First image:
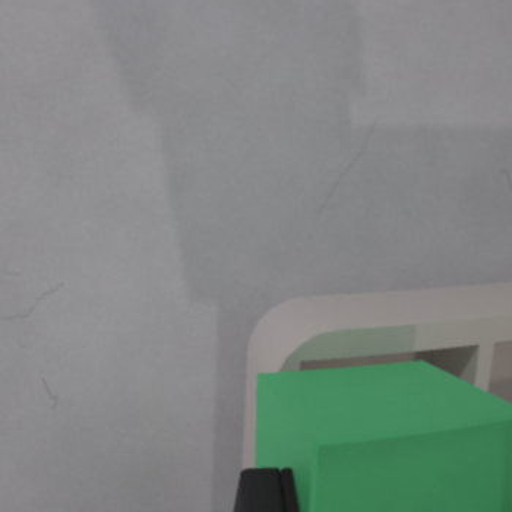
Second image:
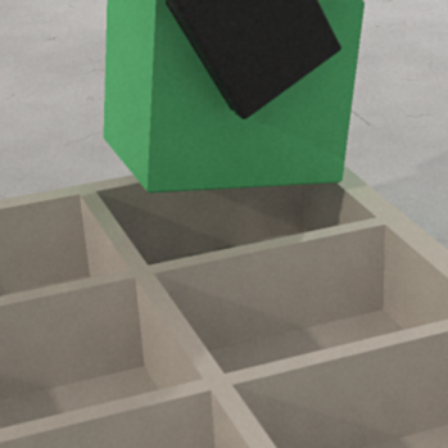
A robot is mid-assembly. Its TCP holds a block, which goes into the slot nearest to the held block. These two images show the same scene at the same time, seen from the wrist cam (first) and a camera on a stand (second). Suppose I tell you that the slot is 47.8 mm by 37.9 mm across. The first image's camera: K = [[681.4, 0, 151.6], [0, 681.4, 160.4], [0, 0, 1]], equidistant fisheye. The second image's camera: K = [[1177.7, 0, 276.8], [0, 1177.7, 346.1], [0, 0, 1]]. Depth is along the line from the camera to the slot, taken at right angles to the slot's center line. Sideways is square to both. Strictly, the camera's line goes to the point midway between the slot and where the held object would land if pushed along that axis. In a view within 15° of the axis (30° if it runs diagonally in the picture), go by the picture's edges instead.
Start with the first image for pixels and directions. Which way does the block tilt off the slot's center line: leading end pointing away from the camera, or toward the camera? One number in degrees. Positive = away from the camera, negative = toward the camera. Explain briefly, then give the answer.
If it were straight, the block would be seen about 36° from end-on
It's seen about 29° from end-on
Its tail end leans 36 - 29 = 7° toward the camera, so its leading end points away from the camera
=> 7
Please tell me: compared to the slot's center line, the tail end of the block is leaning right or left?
right
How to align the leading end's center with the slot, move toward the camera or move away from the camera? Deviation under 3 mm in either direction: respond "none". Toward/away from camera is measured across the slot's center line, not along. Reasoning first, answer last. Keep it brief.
The first image: leading end at [337, 472], slot at [382, 462]
The second image: leading end at [220, 161], slot at [231, 203]
Let g be the gap along the axis, d the offset away from the first image's camera, and s the offset to the right in the first image
s ≈ -8.3 mm
In the first image it looks -3.9 mm out along the axis: 0.61 g + 0.79 d + 0.04 s = -3.9
In the second image it looks 9.0 mm out along the axis: 0.91 g - 0.33 d - 0.24 s = 9.0
Solving: g = 4.7 mm, d = -8.2 mm
=> away
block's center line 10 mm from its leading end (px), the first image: [353, 492]
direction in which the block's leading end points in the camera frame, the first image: [-0.05, 0.07, 1.00]
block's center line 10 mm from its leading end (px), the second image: [223, 116]
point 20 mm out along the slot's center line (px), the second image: [226, 111]
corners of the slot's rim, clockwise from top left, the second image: [95, 191], [301, 152], [377, 217], [147, 265]
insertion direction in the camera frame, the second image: [0.03, 0.85, 0.52]
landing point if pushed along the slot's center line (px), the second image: [221, 182]
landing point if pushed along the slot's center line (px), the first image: [329, 461]
